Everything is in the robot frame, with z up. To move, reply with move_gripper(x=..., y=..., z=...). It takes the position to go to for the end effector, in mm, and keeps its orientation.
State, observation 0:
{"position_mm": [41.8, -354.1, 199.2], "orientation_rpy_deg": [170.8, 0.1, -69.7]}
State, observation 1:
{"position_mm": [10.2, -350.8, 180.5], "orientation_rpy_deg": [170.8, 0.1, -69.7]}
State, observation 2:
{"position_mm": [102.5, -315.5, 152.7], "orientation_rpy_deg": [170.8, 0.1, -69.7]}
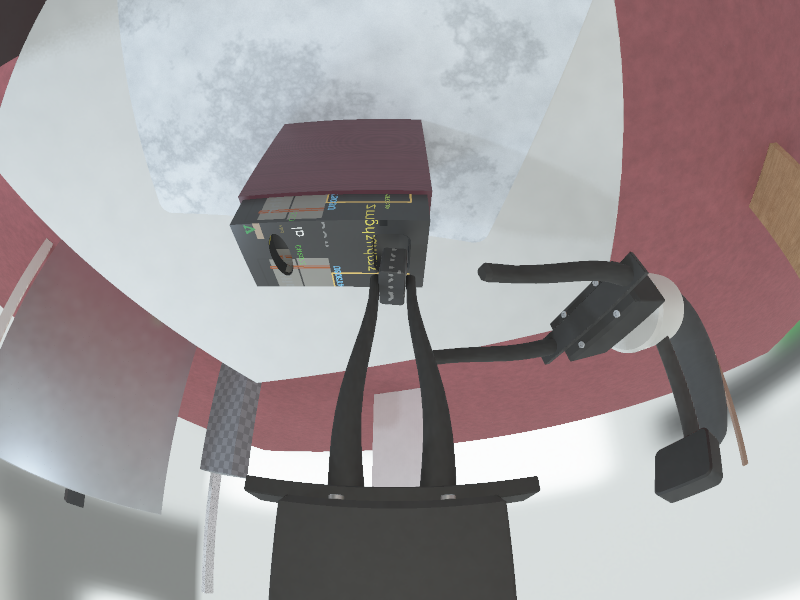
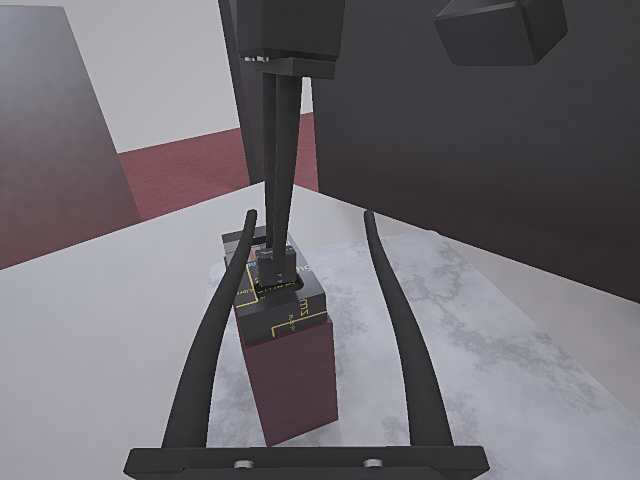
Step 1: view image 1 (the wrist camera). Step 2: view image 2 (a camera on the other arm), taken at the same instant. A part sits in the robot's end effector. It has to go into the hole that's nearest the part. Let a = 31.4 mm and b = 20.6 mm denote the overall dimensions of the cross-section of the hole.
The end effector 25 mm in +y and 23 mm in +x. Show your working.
Now at [102.5, -315.5, 152.7]
Move by [23.0, 25.0, 0.0]
x: 102.5 + 23.0 = 125.5
y: -315.5 + 25.0 = -290.5
z: 152.7 + 0.0 = 152.7
Answer: move_gripper(x=125.5, y=-290.5, z=152.7)

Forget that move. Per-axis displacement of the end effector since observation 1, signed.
[92.3, 35.3, -27.8]

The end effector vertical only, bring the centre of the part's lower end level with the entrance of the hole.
move_gripper(x=102.5, y=-315.5, z=145.8)
